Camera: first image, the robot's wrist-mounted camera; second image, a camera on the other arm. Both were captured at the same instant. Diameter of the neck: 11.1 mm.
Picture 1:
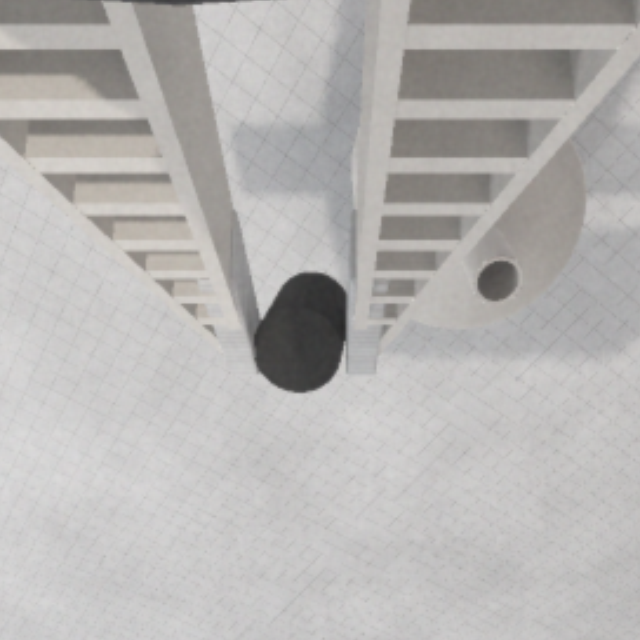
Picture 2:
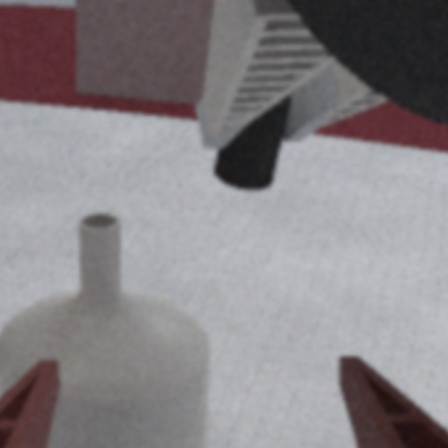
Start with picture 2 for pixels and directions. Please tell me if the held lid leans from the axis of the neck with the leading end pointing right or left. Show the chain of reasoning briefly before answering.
Leading end at (243, 176)
10 mm back along its center line: (250, 143)
If it were straight, that would be at (244, 141)
The difference has a component of 5.0 px right
At about 3.78 px/mm, that's 5.0 / 3.78 = 1.3 mm
Its rear end leans asin(1.3 / 10) = 7° that way, so its leading end points left
Answer: Left
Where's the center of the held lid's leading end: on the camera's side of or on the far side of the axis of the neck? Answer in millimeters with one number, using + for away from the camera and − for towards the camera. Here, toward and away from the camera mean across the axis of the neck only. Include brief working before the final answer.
Picture 2: leading end at (243, 176), neck at (99, 221)
Picture 1: leading end at (312, 310), neck at (498, 281)
Let g be the gap along the axis, d the offset away from picture 2's camera, and s the offset to the right in picture 2
s ≈ 37.2 mm
In picture 2 it looks 11.3 mm out along the axis: 0.91 g + 0.4 d - 0.04 s = 11.3
In picture 1 it looks -36.0 mm across the axis (right is positive): -0.78 d - 0.63 s = -36.0
Solving: g = 7.0 mm, d = 16.1 mm
Answer: 16.1
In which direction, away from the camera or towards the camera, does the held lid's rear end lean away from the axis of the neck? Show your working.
If it were straight, the held lid would be seen about 69° from end-on
It's seen about 64° from end-on
Its rear end leans 69 - 64 = 5° towards the camera, so its leading end points away from the camera
Answer: Towards
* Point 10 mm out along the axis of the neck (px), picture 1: (507, 300)
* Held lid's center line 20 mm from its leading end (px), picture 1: (300, 342)
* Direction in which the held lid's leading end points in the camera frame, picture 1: [0.09, -0.53, 0.84]
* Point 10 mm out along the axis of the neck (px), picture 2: (99, 184)
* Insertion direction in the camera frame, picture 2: [-0.02, 0.88, 0.47]
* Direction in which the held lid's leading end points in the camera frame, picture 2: [-0.16, 0.82, 0.55]
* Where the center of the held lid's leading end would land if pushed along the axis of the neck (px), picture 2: (241, 199)
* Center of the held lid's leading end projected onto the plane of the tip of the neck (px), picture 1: (313, 297)
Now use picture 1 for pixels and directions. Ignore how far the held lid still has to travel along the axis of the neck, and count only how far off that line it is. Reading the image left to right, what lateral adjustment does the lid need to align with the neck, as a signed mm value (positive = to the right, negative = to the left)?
+39.9 mm
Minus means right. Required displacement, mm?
-39.9 mm
